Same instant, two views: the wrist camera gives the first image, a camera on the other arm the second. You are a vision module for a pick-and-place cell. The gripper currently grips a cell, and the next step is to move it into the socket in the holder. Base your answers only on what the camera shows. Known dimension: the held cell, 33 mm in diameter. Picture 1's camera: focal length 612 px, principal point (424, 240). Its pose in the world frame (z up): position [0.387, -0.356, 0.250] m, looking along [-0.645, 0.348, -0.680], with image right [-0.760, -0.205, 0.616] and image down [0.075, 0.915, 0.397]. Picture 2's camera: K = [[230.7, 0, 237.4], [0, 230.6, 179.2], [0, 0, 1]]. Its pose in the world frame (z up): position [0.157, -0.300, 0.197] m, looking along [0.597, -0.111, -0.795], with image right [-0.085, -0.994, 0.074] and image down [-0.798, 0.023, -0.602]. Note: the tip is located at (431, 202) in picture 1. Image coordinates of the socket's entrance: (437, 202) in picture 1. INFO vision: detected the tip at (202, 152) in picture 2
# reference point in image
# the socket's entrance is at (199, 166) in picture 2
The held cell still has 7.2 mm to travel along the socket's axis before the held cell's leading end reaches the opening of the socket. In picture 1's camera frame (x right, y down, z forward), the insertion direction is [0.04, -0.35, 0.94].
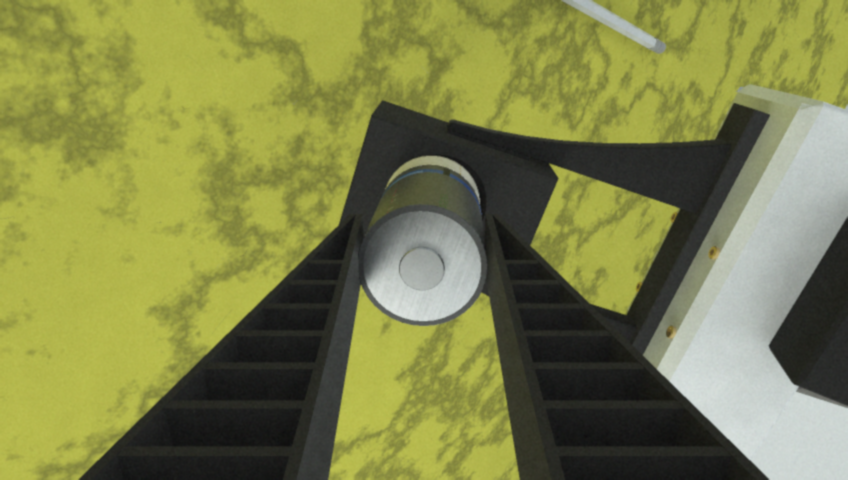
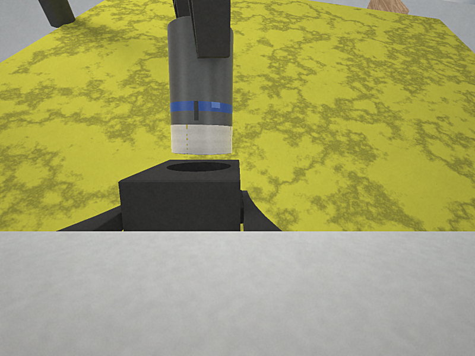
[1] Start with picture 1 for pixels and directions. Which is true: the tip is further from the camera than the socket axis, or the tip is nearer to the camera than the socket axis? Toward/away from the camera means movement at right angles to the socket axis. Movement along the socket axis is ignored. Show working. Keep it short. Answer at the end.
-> Picture 1: tip at (431, 202), socket at (437, 202)
Picture 2: tip at (202, 152), socket at (199, 166)
Let g be the gap along the axis, d the offset away from picture 1's camera, and s the offset to the right in picture 1
s ≈ -2.2 mm
In picture 1 it looks 0.2 mm out along the axis: 0.29 g + 0.96 d + 0.02 s = 0.2
In picture 2 it looks 7.5 mm out along the axis: 0.99 g - 0.01 d - 0.15 s = 7.5
Solving: g = 7.2 mm, d = -1.9 mm
Final answer: Nearer

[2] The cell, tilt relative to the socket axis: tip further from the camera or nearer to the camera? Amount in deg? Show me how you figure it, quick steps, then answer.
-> If it were straight, the cell would be seen about 17° from end-on
It's seen about 16° from end-on
Its tail end leans 17 - 16 = 1° nearer to the camera, so its tip points further from the camera
Final answer: Further, 1°

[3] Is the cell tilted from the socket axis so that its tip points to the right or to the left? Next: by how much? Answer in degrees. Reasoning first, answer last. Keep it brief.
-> Tip at (431, 202)
50 mm back along its center line: (424, 252)
If it were straight, that would be at (426, 256)
The difference has a component of 3.0 px to the left
At about 3.72 px/mm, that's 3.0 / 3.72 = 0.8 mm
Its tail end leans asin(0.8 / 50) = 1° that way, so its tip points to the right
Final answer: Right, 1°
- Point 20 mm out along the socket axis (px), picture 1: (436, 220)
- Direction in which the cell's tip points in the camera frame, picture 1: [0.05, -0.33, 0.94]
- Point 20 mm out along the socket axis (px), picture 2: (198, 129)
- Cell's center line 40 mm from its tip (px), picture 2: (201, 76)
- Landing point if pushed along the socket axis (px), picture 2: (202, 165)
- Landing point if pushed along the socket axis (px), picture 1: (432, 196)
